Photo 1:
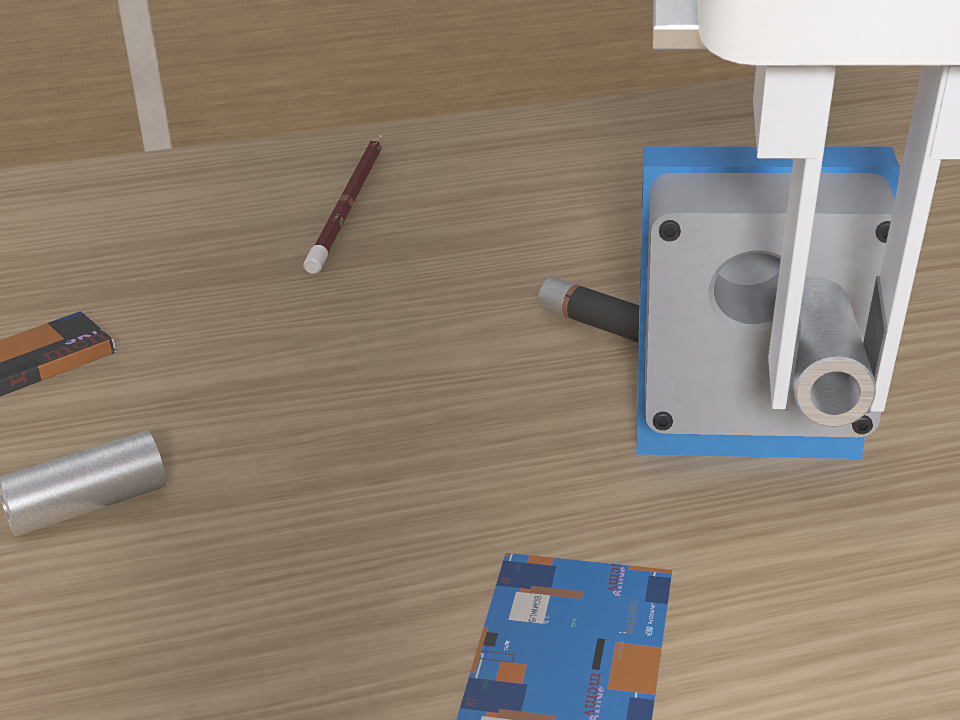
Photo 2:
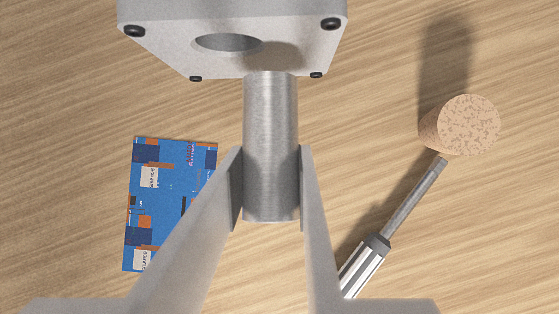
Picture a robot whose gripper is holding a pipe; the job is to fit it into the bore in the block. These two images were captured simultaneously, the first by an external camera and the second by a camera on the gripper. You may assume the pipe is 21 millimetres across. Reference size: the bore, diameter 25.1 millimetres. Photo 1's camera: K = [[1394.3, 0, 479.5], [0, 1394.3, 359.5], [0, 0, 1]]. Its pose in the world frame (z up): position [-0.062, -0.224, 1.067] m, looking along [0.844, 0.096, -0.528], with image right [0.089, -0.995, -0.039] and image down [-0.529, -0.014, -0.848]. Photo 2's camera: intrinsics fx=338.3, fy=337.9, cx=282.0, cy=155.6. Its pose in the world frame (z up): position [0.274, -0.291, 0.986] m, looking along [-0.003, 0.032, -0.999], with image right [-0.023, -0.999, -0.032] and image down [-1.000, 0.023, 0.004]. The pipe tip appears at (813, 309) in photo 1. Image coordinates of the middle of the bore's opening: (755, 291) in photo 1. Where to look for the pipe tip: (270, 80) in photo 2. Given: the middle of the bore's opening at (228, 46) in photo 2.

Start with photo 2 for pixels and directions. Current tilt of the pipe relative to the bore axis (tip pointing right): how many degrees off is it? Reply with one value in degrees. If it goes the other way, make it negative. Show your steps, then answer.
Tip at (270, 80)
50 mm back along its center line: (270, 213)
If it were straight, that would be at (273, 212)
The difference has a component of 3.2 px left
At about 2.68 px/mm, that's 3.2 / 2.68 = 1.2 mm
Its rear end leans asin(1.2 / 50) = 1° that way, so its tip points right
=> 1
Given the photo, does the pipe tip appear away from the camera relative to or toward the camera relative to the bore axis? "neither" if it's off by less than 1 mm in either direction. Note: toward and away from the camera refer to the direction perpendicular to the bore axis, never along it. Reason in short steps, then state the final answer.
Photo 2: tip at (270, 80), bore at (228, 46)
Photo 1: tip at (813, 309), bore at (755, 291)
Let g be the gap along the axis, d the offset away from photo 2's camera, and s the offset to the right in photo 2
s ≈ 15.5 mm
In photo 2 it looks 11.9 mm out along the axis: 0.95 g + 0.31 d - 0.02 s = 11.9
In photo 1 it looks 8.0 mm out along the axis: 0.49 g + 0.82 d + 0.28 s = 8.0
Solving: g = 14.2 mm, d = -4.0 mm
=> toward
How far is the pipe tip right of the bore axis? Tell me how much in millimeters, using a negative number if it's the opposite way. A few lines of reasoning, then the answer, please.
Tip at (270, 80), bore at (228, 46)
Gap along the axis ≈ 14.0 mm
Pushed straight in, it lands at (269, 43)
Its miss has a component of 40.8 px right
Scale that way ≈ 2.63 px/mm
Offset = 40.8 / 2.63 = 15.5 mm
=> 15.5
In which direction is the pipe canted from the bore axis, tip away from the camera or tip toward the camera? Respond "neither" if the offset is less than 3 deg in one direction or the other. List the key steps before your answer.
Tip at (270, 80)
50 mm back along its center line: (270, 213)
If it were straight, that would be at (273, 212)
The difference has a component of 2.1 px toward the camera
At about 0.48 px/mm, that's 2.1 / 0.48 = 4.4 mm
Its rear end leans asin(4.4 / 50) = 5° that way, so its tip points away from the camera
=> away
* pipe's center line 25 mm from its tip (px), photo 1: (823, 347)
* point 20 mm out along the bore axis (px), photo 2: (229, 98)
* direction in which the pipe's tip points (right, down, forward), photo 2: [-0.01, -1.00, 0.09]
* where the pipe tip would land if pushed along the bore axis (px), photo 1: (808, 287)
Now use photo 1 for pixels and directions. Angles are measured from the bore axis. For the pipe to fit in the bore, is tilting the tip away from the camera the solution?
No
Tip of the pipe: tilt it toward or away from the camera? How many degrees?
Toward, 5°
